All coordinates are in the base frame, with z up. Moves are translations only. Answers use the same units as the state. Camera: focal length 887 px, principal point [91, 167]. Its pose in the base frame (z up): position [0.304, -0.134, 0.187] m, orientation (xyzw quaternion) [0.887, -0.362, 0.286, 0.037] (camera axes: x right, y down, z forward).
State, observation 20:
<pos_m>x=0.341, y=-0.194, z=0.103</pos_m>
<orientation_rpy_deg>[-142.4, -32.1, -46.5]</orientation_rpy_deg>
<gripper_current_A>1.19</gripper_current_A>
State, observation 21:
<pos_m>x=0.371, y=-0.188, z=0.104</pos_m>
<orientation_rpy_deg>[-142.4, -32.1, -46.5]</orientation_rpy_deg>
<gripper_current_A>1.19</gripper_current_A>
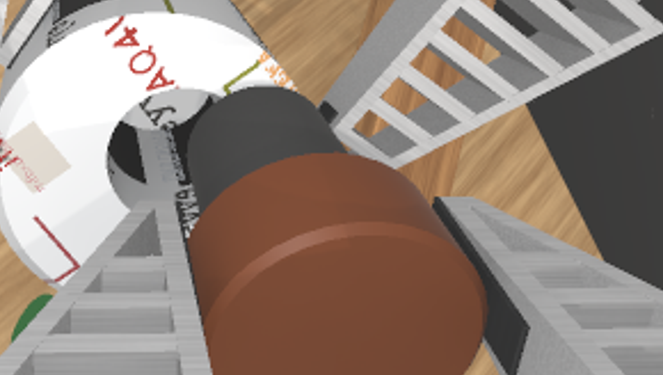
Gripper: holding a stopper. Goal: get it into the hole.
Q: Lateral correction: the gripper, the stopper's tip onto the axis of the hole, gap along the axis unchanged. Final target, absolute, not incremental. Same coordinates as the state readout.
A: x=0.363, y=-0.184, z=0.097

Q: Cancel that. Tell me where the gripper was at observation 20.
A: x=0.341, y=-0.194, z=0.103

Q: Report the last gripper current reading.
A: 1.19 A
